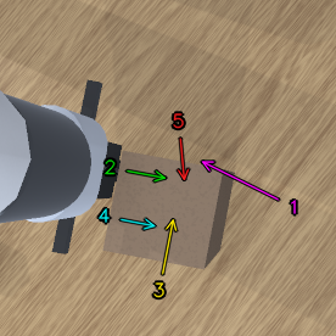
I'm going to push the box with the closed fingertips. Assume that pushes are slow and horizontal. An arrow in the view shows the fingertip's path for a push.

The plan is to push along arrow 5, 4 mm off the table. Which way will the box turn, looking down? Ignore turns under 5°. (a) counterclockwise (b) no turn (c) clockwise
b
